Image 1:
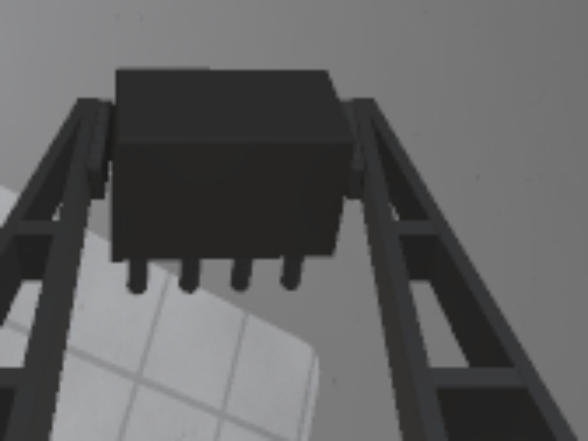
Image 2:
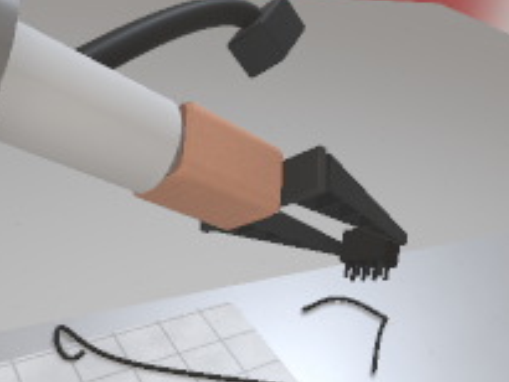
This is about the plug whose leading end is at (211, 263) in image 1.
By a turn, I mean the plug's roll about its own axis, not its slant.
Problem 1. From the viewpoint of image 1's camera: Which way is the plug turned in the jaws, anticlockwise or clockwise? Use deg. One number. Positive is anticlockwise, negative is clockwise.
+7

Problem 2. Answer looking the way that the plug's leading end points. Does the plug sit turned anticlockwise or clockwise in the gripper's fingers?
Anticlockwise
